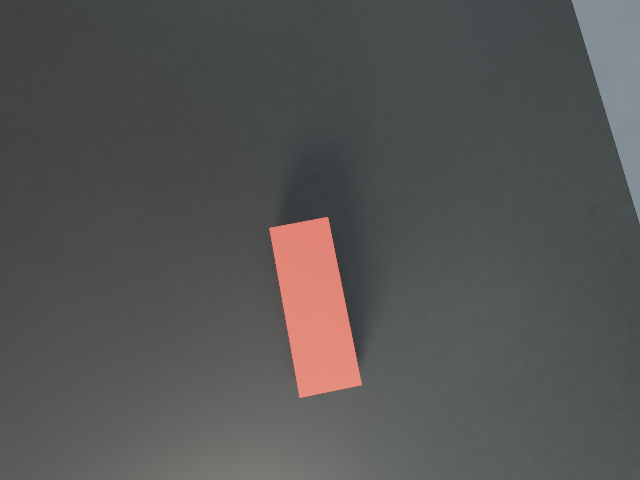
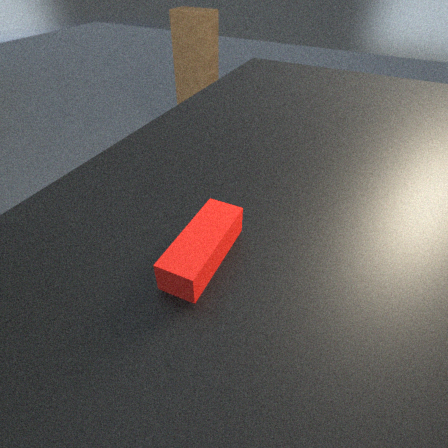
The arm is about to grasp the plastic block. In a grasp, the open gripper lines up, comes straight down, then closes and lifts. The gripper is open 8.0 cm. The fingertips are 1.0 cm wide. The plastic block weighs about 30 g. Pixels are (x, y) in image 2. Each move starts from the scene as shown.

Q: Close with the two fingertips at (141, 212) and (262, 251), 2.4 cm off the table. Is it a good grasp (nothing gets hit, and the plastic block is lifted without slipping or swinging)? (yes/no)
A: no

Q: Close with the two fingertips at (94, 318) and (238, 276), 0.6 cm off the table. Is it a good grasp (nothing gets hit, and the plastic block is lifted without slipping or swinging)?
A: No.

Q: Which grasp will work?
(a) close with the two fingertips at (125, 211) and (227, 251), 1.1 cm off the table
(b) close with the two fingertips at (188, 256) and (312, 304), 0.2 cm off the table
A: (a)

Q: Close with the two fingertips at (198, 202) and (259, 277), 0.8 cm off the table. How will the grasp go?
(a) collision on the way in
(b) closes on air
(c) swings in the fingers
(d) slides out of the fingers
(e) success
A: e

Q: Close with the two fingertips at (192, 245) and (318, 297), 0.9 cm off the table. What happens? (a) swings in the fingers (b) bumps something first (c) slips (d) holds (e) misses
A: b

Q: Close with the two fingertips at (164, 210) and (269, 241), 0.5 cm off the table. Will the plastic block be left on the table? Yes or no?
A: No

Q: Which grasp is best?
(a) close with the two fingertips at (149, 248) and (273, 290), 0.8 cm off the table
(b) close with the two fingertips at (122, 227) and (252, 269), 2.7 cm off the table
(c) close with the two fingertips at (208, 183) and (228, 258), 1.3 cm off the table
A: (a)

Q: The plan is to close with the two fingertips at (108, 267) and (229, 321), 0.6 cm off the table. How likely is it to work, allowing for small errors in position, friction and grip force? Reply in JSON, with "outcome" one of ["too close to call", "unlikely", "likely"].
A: {"outcome": "too close to call"}
